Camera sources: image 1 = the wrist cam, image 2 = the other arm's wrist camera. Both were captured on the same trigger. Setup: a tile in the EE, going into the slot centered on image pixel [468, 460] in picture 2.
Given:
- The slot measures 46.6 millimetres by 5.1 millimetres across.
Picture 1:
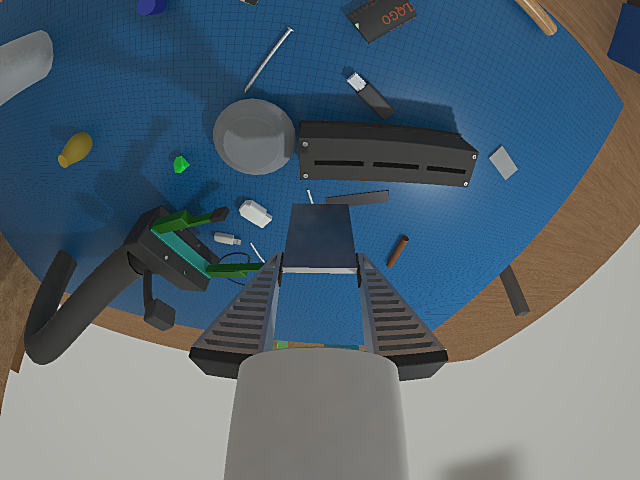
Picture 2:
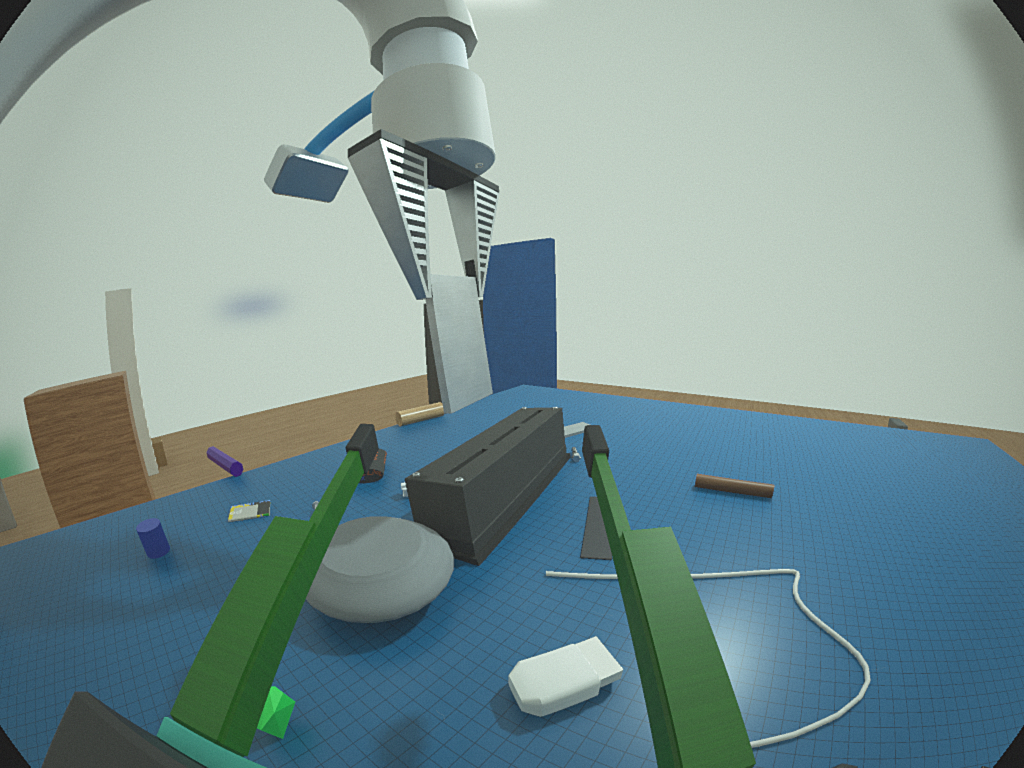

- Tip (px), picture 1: (320, 206)
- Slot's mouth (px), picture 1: (339, 163)
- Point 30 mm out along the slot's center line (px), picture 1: (341, 178)
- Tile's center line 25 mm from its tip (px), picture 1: (320, 224)
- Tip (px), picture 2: (470, 403)
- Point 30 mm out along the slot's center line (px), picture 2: (461, 416)
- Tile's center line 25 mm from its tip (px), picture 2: (463, 359)
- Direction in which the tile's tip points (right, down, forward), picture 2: [0.14, 0.98, 0.15]
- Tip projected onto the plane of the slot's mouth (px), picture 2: (480, 472)
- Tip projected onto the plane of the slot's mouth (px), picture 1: (320, 180)
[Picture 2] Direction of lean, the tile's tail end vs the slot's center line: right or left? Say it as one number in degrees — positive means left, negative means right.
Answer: 2
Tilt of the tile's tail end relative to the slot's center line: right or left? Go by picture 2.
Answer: Left
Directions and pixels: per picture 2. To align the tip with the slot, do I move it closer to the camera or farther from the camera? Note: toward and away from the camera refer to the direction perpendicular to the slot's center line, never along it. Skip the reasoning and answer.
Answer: Farther
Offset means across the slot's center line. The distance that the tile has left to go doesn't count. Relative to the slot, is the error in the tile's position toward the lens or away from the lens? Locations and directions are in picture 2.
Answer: Toward the lens
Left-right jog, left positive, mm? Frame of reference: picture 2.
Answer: 6.5 mm
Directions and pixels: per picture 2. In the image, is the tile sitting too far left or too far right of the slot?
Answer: Right
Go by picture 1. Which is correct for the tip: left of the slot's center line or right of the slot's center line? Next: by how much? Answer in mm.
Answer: 19.4 mm left
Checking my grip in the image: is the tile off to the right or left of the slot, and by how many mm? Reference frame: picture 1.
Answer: Left, 19.4 mm
